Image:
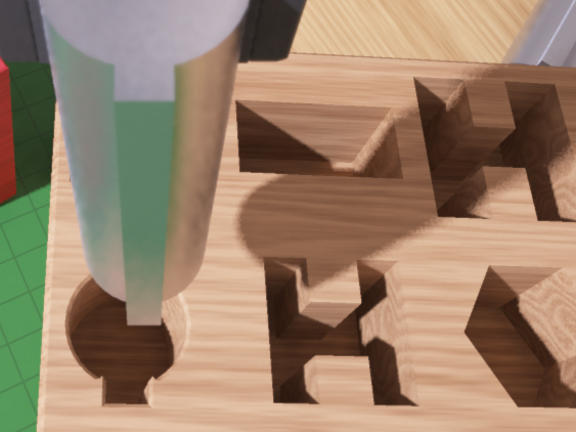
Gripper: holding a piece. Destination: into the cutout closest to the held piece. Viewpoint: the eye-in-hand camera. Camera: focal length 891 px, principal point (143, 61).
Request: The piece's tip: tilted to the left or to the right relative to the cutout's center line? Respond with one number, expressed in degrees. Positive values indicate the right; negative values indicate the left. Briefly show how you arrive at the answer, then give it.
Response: Tip at (144, 243)
50 mm back along its center line: (144, 148)
If it were straight, that would be at (171, 150)
The difference has a component of 26.6 px to the left
At about 5.56 px/mm, that's 26.6 / 5.56 = 4.8 mm
Its rear end leans asin(4.8 / 50) = 6° that way, so its tip points to the right
So: 6

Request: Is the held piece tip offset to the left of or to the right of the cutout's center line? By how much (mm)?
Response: Left, 2.0 mm

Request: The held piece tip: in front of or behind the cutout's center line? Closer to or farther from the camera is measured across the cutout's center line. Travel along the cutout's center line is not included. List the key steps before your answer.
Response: Tip at (144, 243), cutout at (128, 323)
Gap along the axis ≈ 45.3 mm
Pushed straight in, it lands at (127, 299)
Its miss has a component of 22.2 px away from the viewer
Scale that way ≈ 3.7 px/mm
Offset = 22.2 / 3.7 = 6.0 mm
So: Behind
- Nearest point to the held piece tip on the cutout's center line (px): (145, 270)
